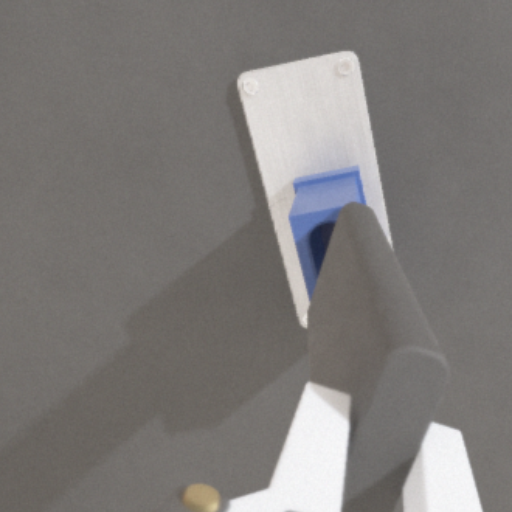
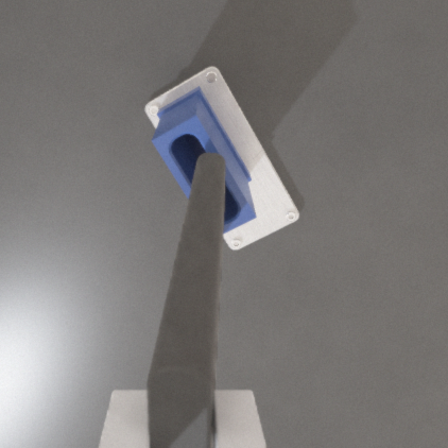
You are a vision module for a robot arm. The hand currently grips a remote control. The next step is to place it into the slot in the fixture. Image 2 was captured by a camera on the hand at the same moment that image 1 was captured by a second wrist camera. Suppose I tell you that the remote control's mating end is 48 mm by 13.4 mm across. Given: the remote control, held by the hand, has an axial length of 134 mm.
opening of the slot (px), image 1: (340, 289)
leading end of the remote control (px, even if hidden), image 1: (340, 268)
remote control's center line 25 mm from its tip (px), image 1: (344, 289)
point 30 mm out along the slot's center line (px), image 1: (338, 318)
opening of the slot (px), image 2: (205, 180)
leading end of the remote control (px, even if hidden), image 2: (210, 199)
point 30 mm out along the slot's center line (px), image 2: (205, 204)
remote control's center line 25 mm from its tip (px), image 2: (207, 223)
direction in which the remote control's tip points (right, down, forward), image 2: [0.11, -0.34, 0.93]
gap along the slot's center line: 3.2 mm
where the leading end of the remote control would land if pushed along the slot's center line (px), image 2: (210, 197)
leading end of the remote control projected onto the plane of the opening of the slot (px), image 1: (340, 265)
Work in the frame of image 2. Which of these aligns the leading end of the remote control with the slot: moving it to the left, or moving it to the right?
left
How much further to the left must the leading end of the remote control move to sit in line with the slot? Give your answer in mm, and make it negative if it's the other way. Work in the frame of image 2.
2.3
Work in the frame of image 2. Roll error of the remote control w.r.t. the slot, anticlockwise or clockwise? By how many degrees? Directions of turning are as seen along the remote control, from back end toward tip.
clockwise, 31°
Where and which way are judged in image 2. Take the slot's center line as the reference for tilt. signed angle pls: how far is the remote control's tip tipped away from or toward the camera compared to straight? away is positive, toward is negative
-2°
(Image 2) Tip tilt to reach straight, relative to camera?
2° away from the camera.
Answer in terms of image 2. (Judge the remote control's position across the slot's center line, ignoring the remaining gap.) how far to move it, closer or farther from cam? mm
closer, 8.8 mm
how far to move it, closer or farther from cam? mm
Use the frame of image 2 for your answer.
closer, 8.8 mm
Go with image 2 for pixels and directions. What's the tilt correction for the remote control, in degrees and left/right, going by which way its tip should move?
4° left
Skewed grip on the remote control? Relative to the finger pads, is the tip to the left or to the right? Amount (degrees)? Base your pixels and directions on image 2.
right, 6°
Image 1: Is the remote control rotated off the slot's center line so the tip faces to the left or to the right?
left
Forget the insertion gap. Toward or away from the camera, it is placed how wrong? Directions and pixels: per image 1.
Too much toward the camera
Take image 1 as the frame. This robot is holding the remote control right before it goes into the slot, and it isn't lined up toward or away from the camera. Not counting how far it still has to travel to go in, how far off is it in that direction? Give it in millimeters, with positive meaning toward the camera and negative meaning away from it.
+9.1 mm
